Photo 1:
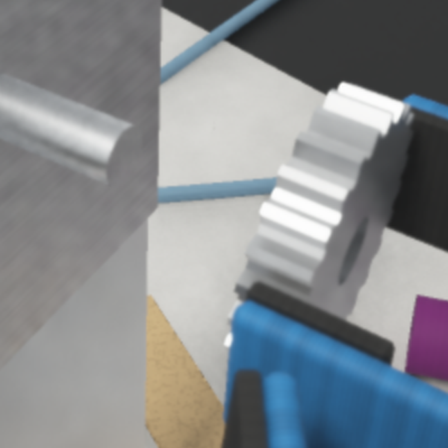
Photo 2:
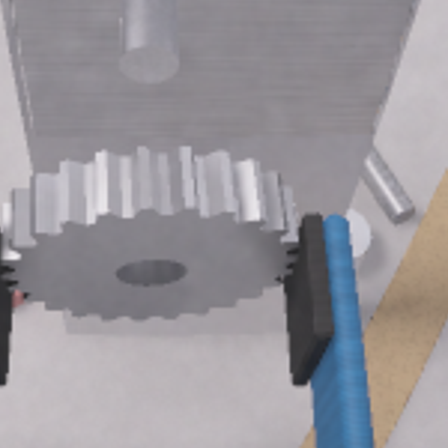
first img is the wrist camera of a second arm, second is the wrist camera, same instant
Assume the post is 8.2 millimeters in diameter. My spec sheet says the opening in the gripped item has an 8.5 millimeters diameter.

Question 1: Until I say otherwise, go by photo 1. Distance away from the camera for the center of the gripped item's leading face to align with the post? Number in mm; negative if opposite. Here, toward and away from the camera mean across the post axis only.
0.0
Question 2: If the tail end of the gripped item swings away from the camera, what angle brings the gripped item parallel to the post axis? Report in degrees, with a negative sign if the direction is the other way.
-5
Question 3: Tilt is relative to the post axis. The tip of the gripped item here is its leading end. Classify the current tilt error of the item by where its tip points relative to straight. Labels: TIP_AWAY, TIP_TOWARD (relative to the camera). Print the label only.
TIP_TOWARD
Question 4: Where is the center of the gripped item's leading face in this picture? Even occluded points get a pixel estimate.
[295, 226]
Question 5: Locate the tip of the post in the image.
[124, 156]
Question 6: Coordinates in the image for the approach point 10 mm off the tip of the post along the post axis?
[192, 184]
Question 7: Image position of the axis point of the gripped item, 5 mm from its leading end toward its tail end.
[335, 243]
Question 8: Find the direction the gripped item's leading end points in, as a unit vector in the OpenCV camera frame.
[-0.85, -0.34, 0.40]
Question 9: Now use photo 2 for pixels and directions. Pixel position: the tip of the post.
[148, 64]
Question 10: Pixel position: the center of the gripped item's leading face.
[148, 218]
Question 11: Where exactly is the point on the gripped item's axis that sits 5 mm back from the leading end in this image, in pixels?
[150, 256]
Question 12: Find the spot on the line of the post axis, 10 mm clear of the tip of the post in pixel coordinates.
[148, 125]
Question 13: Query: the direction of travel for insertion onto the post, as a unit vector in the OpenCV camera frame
[0.00, -0.74, 0.67]
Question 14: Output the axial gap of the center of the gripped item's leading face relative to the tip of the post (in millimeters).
23.8
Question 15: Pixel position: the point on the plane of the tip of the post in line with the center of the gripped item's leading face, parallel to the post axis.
[148, 64]
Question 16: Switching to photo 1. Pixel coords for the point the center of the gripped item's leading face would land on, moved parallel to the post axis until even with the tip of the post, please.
[124, 156]
